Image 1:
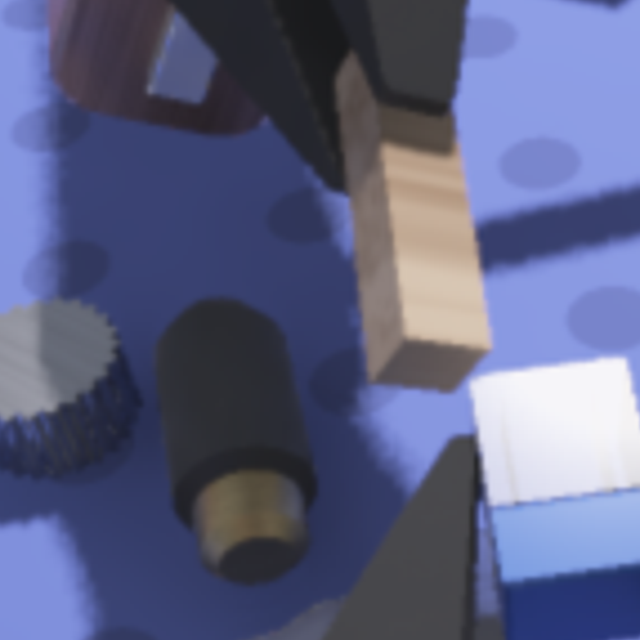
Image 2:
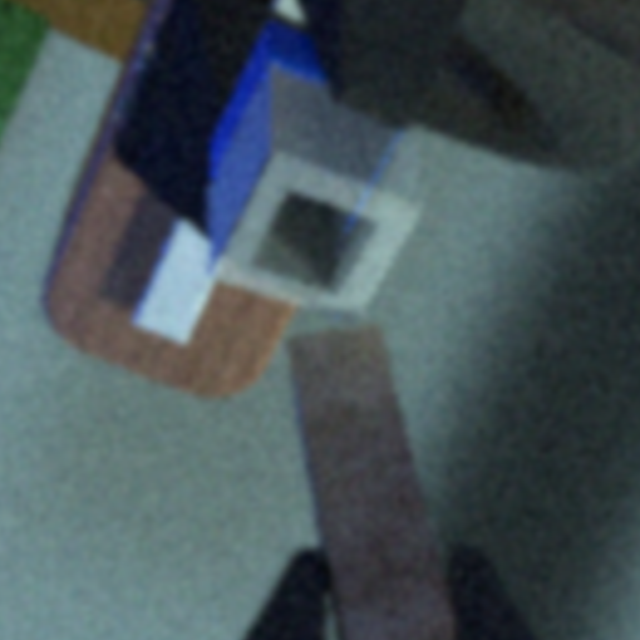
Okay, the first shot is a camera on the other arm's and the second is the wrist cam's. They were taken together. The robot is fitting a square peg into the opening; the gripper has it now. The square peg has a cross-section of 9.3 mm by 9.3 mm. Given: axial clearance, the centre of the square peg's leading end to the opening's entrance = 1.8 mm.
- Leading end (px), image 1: [430, 366]
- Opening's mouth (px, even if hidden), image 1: [546, 409]
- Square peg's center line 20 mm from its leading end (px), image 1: [408, 204]
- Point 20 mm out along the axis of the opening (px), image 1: [517, 265]
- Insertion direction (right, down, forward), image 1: [0.17, 0.82, -0.55]
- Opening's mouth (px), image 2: [314, 243]
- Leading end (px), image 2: [336, 363]
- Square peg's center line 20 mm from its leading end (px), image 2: [367, 510]
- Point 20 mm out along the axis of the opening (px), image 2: [319, 382]
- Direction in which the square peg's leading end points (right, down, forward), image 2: [-0.17, -0.76, 0.63]
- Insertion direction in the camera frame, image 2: [-0.06, -0.73, 0.68]
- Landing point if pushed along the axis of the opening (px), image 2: [335, 352]
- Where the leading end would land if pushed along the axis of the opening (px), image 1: [432, 381]
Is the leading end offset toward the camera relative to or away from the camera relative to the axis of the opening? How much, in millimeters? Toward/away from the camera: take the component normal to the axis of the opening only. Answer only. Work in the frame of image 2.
13.7 mm away
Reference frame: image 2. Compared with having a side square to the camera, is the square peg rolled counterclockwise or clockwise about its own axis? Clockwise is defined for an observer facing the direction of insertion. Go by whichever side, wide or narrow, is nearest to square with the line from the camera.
Clockwise
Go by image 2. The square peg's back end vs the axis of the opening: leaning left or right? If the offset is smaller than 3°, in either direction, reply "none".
Right
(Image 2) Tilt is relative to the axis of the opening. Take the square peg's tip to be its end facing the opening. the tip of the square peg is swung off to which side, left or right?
left
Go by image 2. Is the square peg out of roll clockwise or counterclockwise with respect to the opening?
Counterclockwise
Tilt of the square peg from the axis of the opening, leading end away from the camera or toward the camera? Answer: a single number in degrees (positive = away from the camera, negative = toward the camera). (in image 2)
-3
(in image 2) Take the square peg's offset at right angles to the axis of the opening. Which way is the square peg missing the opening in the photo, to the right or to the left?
It's missing it to the right.
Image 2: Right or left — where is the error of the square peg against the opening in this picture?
Right
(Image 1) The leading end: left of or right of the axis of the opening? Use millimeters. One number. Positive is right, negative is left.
-10.9
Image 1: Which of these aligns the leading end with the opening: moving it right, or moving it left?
Right
